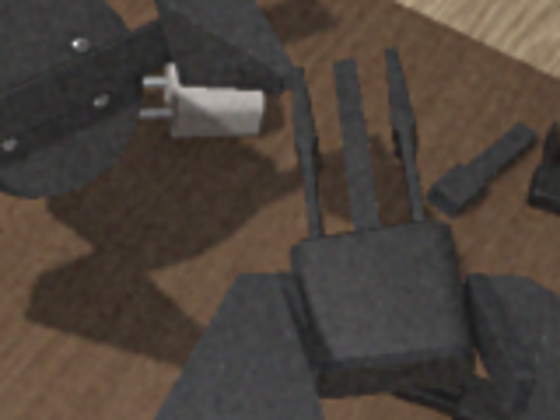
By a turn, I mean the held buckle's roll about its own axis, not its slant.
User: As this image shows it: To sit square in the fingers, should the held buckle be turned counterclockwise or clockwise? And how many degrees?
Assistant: clockwise, 18°
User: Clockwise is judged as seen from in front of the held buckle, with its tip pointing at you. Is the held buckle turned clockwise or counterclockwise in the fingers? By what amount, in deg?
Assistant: clockwise, 18°
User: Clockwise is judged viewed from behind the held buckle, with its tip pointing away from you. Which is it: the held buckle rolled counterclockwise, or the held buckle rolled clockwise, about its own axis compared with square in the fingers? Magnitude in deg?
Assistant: counterclockwise, 18°
